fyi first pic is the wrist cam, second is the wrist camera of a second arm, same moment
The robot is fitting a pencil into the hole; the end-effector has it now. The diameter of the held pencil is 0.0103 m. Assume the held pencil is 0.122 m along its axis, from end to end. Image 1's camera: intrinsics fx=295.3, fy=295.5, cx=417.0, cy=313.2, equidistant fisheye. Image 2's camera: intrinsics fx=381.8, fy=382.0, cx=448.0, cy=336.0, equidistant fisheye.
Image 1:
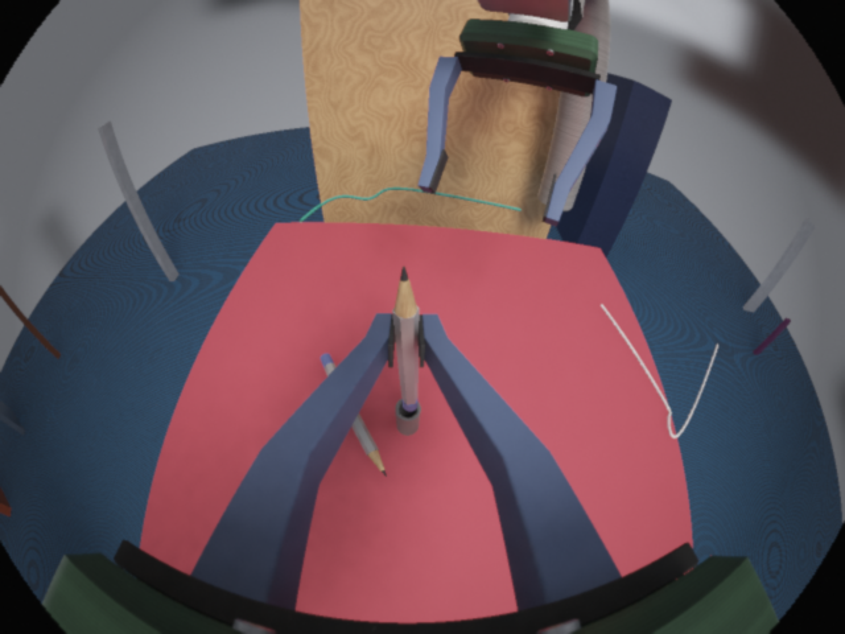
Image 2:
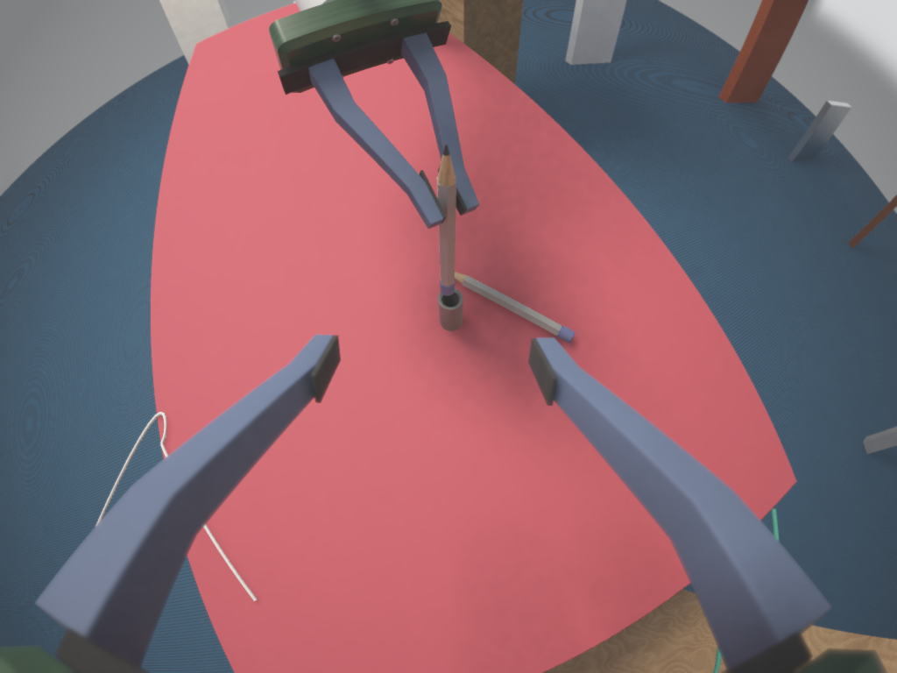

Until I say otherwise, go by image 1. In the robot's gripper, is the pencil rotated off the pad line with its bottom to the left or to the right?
Right

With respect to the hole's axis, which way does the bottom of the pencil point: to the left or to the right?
Right

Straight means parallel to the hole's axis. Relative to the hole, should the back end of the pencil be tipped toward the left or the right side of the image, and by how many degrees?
Toward the right side, 2 degrees

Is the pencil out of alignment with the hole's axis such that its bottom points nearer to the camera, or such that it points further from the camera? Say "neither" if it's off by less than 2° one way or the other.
neither

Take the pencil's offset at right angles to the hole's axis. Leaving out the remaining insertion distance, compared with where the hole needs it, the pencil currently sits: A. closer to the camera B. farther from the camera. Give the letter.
A

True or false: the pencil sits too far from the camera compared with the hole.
False

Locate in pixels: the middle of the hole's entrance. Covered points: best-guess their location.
[408, 408]

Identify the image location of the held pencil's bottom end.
[410, 404]

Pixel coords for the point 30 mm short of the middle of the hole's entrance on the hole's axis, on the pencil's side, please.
[408, 391]

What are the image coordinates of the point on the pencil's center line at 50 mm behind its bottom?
[408, 370]

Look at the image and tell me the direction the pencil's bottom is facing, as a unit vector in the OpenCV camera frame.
[0.00, 0.62, 0.78]

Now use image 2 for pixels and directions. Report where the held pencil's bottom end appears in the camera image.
[447, 290]

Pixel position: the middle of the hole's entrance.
[450, 298]

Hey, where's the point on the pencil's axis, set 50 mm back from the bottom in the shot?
[447, 245]

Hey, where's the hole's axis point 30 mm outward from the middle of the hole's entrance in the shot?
[449, 276]

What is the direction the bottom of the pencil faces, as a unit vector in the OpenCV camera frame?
[0.00, 0.42, 0.91]

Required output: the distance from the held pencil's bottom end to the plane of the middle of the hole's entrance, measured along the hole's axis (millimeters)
10.9 mm

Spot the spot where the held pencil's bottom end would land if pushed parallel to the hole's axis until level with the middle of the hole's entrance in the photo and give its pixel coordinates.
[447, 297]

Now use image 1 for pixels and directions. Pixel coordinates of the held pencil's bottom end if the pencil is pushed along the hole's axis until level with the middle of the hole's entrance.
[410, 410]
